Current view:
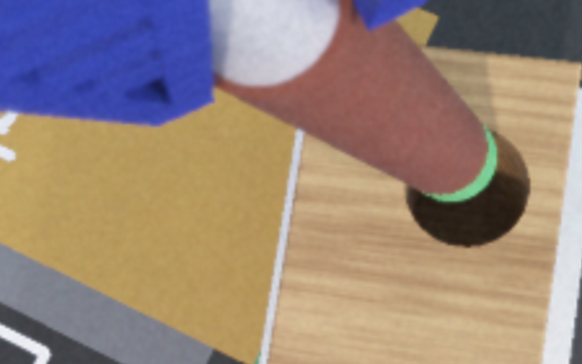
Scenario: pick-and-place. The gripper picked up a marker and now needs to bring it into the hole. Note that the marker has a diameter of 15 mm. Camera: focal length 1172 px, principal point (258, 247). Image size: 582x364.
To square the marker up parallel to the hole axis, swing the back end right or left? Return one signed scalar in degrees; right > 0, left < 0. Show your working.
Lower end at (452, 157)
50 mm back along its center line: (397, 114)
If it were straight, that would be at (455, 72)
The difference has a component of 58.6 px left
At about 7.91 px/mm, that's 58.6 / 7.91 = 7.4 mm
Its back end leans asin(7.4 / 50) = 9° that way, so its lower end points right
Answer: +9
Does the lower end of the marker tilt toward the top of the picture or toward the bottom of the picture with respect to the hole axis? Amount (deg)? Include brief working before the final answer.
Lower end at (452, 157)
50 mm back along its center line: (397, 114)
If it were straight, that would be at (455, 72)
The difference has a component of 37.9 px toward the bottom of the picture
At about 7.58 px/mm, that's 37.9 / 7.58 = 5.0 mm
Its back end leans asin(5.0 / 50) = 6° that way, so its lower end points toward the top of the picture
Answer: 6 degrees up
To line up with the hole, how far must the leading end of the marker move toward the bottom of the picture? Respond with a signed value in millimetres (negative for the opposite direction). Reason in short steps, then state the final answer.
Lower end at (452, 157), hole at (466, 186)
Gap along the axis ≈ 7.9 mm
Pushed straight in, it lands at (452, 167)
Its miss has a component of 18.8 px toward the top of the picture
Scale that way ≈ 5.59 px/mm
Offset = 18.8 / 5.59 = 3.4 mm
Answer: +3.4
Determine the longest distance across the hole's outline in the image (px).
126
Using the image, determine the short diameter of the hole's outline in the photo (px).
121
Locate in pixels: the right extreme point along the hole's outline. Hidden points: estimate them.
(530, 184)
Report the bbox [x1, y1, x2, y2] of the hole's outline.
[404, 125, 530, 247]
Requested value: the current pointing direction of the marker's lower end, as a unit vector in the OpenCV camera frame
[0.30, 0.04, 0.95]
